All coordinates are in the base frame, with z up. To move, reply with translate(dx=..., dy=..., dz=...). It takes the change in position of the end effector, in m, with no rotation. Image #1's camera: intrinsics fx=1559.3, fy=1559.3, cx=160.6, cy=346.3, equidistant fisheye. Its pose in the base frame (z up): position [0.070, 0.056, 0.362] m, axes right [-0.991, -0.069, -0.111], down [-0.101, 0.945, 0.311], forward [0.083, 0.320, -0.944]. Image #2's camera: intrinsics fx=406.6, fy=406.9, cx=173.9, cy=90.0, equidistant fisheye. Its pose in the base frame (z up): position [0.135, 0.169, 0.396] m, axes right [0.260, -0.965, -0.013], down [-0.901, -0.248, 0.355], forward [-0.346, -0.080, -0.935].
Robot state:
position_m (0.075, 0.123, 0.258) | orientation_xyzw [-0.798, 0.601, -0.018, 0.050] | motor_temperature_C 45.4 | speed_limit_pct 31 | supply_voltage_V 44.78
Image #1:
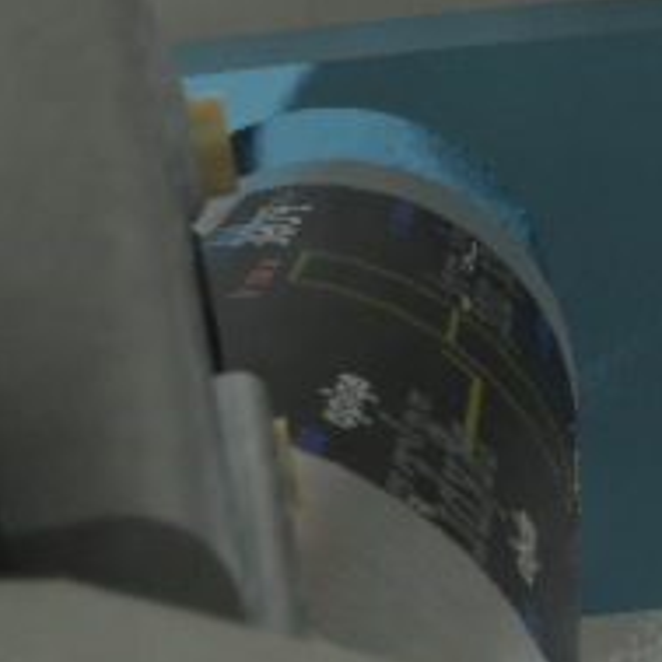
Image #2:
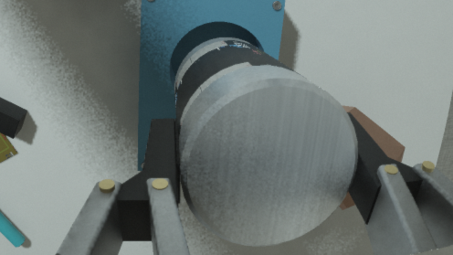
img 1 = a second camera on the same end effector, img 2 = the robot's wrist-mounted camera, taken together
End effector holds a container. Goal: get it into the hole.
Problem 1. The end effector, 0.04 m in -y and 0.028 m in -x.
translate(dx=-0.028, dy=-0.040, dz=0.000)
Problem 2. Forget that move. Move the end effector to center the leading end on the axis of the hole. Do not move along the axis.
translate(dx=0.001, dy=0.001, dz=0.000)
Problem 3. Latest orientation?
[-0.798, 0.601, -0.018, 0.050]
